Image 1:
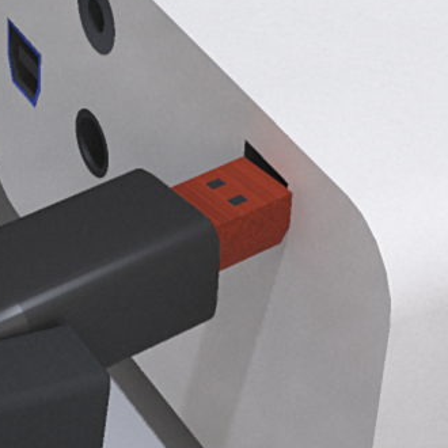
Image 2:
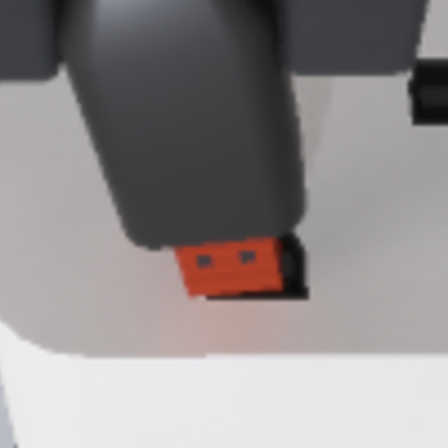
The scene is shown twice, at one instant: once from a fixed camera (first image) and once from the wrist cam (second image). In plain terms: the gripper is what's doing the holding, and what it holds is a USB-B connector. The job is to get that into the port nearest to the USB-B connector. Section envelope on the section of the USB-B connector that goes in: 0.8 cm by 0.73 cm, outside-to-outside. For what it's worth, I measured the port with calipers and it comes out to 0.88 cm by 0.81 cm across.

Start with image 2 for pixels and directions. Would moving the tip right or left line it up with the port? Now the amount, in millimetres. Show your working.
Tip at (233, 257), port at (256, 260)
Gap along the axis ≈ 0.7 mm
Pushed straight in, it lands at (233, 262)
Its miss has a component of 22.2 px left
Scale that way ≈ 11.57 px/mm
Offset = 22.2 / 11.57 = 1.9 mm
Answer: 1.9 mm right
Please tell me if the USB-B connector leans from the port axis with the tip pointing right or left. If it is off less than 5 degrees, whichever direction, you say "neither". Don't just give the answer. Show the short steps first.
Tip at (233, 257)
30 mm back along its center line: (175, 35)
If it were straight, that would be at (242, 33)
The difference has a component of 66.4 px left
At about 14.18 px/mm, that's 66.4 / 14.18 = 4.7 mm
Its back end leans asin(4.7 / 30) = 9° that way, so its tip points right
Answer: Right
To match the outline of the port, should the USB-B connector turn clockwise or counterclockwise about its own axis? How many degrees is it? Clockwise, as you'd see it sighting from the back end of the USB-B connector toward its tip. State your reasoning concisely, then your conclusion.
Across its tip, its midline runs from (187, 262) to (280, 253)
Matched to the port, that would run from (187, 261) to (280, 253)
So it's rolled about 1° counterclockwise
Answer: 1 degree clockwise
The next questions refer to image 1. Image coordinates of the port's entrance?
(263, 191)
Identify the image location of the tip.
(267, 201)
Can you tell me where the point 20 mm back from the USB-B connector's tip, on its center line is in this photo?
(114, 270)
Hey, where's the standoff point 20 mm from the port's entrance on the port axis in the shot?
(95, 241)
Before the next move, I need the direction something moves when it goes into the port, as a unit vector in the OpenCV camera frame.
[0.89, -0.26, 0.37]
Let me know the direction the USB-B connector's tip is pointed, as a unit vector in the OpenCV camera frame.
[0.81, -0.35, 0.47]
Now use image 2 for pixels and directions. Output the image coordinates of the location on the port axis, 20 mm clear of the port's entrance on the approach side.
(264, 121)
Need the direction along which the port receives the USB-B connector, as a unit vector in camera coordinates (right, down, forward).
[0.03, 0.54, 0.84]
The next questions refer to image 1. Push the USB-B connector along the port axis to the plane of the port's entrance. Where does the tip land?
(273, 199)
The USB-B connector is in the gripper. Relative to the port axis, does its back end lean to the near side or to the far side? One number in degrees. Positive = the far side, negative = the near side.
-6
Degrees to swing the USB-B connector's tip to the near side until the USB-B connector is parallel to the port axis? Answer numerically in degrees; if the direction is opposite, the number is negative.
+6
